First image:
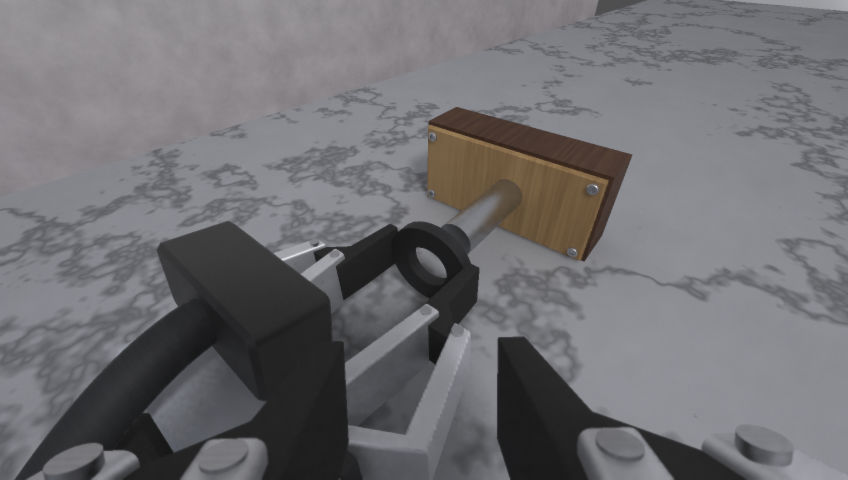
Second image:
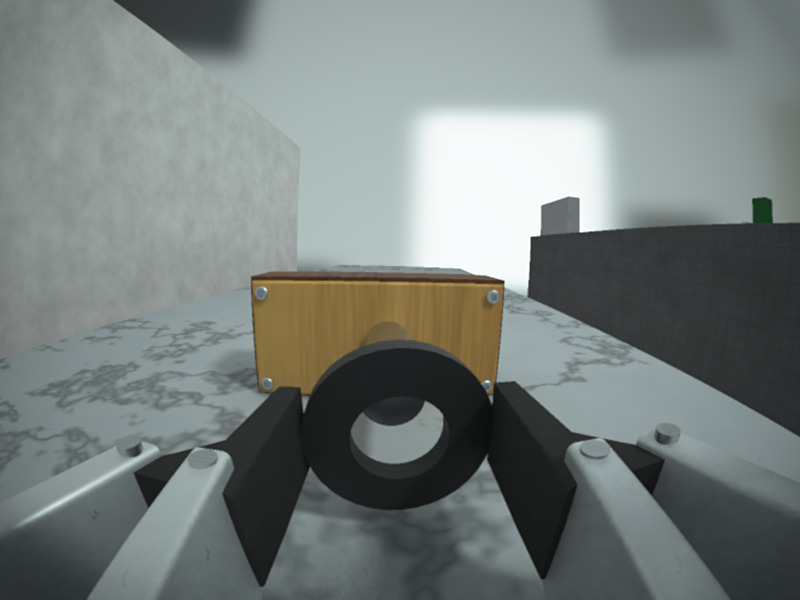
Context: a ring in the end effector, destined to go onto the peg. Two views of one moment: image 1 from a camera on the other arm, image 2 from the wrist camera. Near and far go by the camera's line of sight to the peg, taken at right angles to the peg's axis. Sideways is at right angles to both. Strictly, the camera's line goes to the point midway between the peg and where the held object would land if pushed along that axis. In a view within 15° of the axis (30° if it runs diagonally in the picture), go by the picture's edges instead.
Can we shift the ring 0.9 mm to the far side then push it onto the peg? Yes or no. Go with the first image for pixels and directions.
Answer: No. Tilt the ring's rear end 3° toward the top of the picture, pivoting on its leading end. Then make that move, and guide it straight on.
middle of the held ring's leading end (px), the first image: [434, 259]
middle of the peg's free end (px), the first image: [454, 240]
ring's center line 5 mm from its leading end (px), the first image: [428, 265]
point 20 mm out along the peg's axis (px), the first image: [432, 260]
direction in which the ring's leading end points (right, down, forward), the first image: [0.57, -0.53, 0.62]
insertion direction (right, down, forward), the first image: [0.62, -0.50, 0.61]
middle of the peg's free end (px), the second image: [391, 396]
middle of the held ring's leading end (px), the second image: [397, 426]
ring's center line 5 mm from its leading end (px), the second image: [399, 437]
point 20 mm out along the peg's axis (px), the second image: [393, 430]
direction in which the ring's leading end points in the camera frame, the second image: [-0.11, -0.16, 0.98]
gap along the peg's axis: 19.2 mm
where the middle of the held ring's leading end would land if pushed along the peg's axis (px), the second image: [394, 394]
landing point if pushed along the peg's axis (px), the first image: [455, 240]
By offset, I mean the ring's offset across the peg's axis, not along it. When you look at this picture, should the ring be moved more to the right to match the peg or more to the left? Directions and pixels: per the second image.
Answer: left
